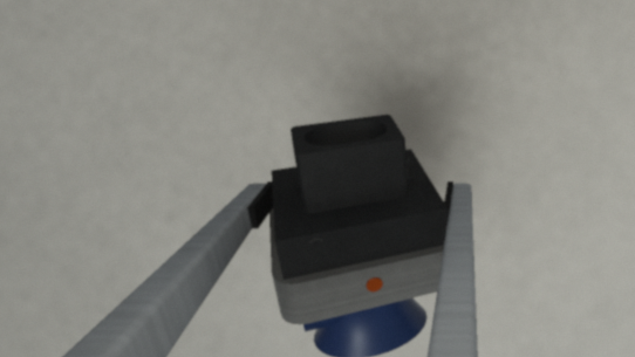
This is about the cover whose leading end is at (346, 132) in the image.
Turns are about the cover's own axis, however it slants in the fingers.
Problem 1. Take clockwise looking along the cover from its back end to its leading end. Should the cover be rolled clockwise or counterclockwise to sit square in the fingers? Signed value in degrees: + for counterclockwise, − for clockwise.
21
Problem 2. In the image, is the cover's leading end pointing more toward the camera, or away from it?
Toward
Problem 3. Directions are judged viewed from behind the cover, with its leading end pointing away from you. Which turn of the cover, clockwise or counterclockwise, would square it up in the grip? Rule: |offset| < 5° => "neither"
Counterclockwise
